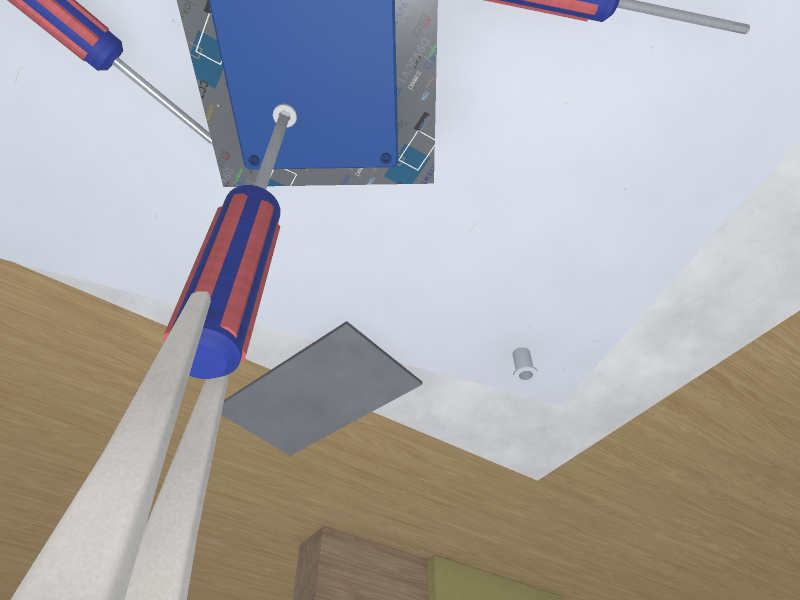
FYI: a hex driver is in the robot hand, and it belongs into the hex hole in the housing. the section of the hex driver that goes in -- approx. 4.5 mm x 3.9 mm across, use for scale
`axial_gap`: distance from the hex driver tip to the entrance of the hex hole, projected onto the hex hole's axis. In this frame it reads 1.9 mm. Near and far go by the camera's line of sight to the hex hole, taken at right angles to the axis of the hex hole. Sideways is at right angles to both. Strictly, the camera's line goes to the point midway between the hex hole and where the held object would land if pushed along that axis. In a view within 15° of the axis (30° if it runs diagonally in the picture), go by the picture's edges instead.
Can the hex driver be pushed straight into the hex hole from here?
Yes. It's lined up and straight, so slide it straight in.
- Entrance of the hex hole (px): (284, 116)
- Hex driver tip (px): (283, 118)
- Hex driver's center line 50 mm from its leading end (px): (263, 176)
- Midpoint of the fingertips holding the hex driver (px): (213, 328)
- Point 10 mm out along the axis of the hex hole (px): (280, 126)
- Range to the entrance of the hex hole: 27.1 cm
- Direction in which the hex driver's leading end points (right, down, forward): [0.00, -0.66, 0.75]
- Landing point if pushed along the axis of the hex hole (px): (284, 116)
